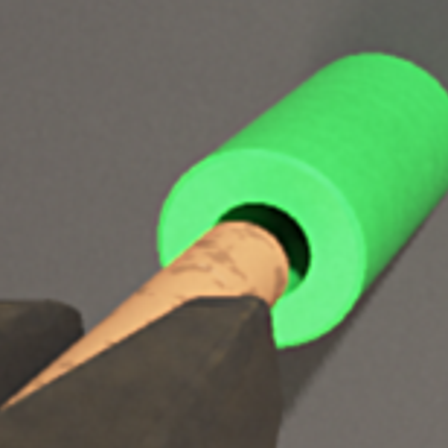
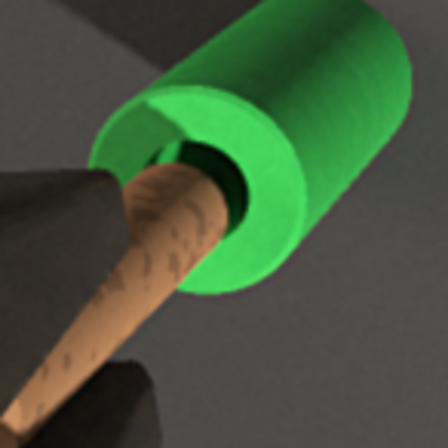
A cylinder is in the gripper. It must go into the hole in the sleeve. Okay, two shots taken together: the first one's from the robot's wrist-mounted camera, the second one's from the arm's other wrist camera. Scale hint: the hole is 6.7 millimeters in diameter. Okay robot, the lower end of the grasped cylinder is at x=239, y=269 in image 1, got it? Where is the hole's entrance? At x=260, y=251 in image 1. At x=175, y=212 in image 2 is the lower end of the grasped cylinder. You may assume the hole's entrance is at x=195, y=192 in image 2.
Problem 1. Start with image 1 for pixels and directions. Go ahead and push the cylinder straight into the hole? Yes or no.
Yes. It's lined up and straight, so guide it straight in.
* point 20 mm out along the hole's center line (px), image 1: x=152, y=354
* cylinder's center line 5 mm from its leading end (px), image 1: x=214, y=293
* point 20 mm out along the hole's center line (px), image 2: x=79, y=299
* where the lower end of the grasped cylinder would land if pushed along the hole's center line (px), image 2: x=196, y=192
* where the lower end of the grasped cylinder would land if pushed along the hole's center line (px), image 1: x=259, y=249
